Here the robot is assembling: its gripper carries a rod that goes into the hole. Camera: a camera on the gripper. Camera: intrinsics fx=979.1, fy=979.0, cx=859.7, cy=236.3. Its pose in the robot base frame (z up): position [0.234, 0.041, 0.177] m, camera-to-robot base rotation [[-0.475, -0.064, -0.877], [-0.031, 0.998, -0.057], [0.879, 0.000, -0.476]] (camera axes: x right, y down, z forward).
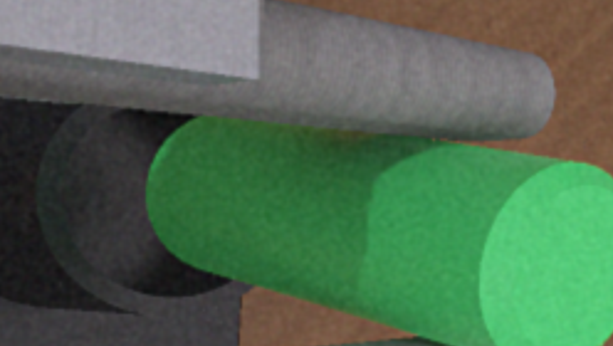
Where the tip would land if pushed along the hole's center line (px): [178, 192]
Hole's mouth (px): [178, 199]

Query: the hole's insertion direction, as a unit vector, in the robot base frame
[0.00, 0.00, -1.00]

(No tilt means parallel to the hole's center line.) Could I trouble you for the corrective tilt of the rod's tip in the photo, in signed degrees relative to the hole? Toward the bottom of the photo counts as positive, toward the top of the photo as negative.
+9°

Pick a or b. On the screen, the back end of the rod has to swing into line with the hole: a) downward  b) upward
b
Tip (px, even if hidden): [229, 189]
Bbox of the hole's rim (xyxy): [61, 100, 277, 296]
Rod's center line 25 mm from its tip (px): [350, 217]

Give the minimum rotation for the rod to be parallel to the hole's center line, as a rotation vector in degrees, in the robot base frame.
[9, 0, 0]
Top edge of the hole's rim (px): [170, 100]
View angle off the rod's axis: 29°
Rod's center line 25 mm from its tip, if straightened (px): [353, 185]
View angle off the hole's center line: 27°
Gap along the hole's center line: 0.0122 m

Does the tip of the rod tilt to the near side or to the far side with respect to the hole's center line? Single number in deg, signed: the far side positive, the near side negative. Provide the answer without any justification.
1
